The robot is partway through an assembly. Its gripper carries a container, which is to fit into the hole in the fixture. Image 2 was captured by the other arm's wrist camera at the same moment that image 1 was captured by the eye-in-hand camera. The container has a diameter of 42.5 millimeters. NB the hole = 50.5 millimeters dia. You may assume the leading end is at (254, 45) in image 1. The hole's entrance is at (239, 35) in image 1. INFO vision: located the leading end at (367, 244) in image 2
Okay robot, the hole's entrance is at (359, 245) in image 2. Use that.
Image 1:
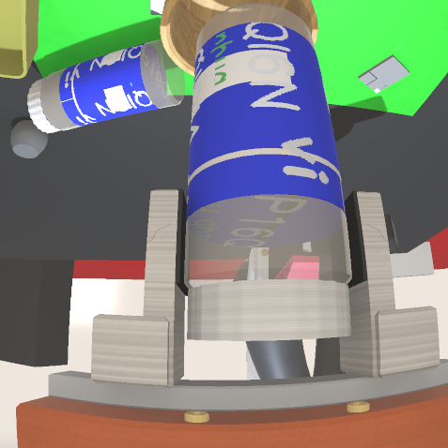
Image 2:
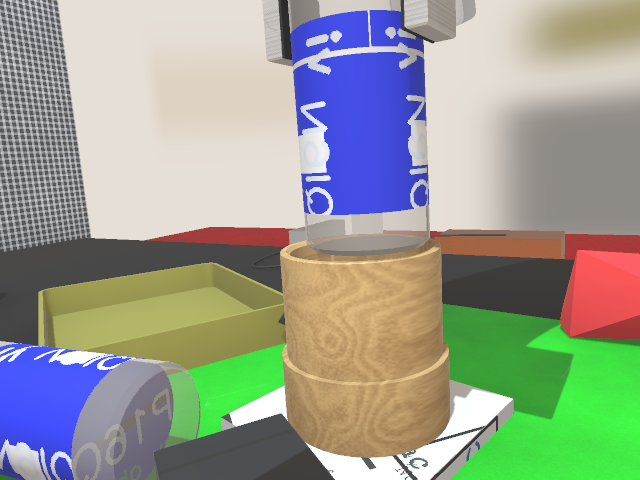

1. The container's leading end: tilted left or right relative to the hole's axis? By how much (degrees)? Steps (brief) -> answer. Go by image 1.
Leading end at (254, 45)
50 mm back along its center line: (263, 160)
If it were straight, that would be at (264, 159)
The difference has a component of 1.4 px left
At about 3.46 px/mm, that's 1.4 / 3.46 = 0.4 mm
Its back end leans asin(0.4 / 50) = 0° that way
Final answer: 0 degrees
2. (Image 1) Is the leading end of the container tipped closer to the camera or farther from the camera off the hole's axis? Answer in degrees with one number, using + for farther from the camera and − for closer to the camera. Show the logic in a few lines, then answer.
If it were straight, the container would be seen about 41° from end-on
It's seen about 41° from end-on
Its back end leans 41 - 41 = 0°
Final answer: 0
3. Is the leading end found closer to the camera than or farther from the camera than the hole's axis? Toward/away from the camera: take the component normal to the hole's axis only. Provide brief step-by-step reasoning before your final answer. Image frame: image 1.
Image 1: leading end at (254, 45), hole at (239, 35)
Image 2: leading end at (367, 244), hole at (359, 245)
Let g be the gap along the axis, d the offset away from image 1's camera, and s the offset to the right in image 1
s ≈ 5.3 mm
In image 1 it looks 4.2 mm out along the axis: 0.63 g + 0.78 d - 0.03 s = 4.2
In image 2 it looks 0.4 mm out along the axis: 0.98 g - 0.16 d - 0.07 s = 0.4
Solving: g = 1.5 mm, d = 4.4 mm
Final answer: Farther
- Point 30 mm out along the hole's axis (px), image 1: (242, 94)
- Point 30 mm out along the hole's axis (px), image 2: (354, 162)
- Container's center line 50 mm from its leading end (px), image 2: (359, 96)
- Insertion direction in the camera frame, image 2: [0.06, 0.99, 0.16]
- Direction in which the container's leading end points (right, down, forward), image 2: [0.07, 0.98, 0.16]
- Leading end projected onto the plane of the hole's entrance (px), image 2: (368, 248)
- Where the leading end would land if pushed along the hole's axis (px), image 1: (254, 43)
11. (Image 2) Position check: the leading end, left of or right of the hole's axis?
Right
